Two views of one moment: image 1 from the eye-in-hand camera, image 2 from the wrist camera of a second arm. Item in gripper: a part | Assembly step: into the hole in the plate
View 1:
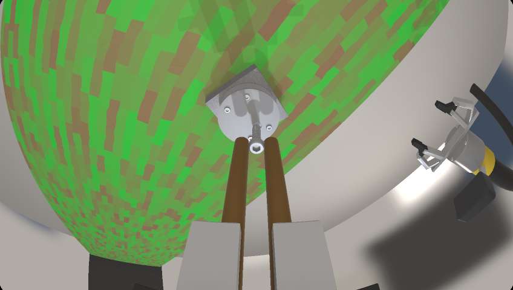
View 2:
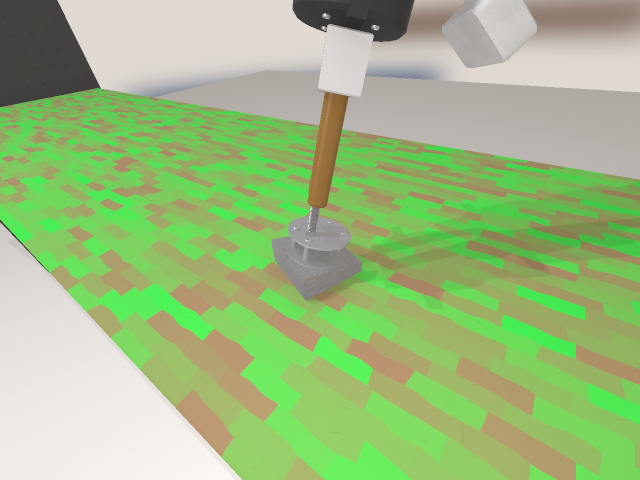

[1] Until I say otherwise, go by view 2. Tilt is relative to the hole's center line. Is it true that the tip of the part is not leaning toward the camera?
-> No

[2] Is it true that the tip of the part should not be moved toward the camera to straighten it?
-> Yes

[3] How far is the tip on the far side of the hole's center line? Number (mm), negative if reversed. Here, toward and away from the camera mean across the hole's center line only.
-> 0.8

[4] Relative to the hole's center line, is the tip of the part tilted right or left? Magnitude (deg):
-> left, 1°

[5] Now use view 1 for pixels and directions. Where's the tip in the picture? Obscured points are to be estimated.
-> (256, 127)

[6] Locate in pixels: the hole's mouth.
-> (257, 126)

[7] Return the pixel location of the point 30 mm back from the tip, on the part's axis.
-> (256, 144)

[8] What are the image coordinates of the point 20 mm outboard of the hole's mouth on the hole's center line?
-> (258, 136)

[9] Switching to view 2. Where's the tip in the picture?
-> (311, 231)

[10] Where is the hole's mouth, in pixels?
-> (310, 234)

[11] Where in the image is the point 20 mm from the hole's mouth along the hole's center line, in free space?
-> (313, 214)

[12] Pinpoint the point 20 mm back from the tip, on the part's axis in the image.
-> (314, 210)

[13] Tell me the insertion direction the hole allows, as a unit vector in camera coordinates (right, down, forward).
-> [-0.16, 0.84, 0.52]

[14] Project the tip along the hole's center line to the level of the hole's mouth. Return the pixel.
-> (310, 233)

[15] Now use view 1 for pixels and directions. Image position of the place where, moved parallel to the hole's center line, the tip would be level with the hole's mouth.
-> (256, 126)
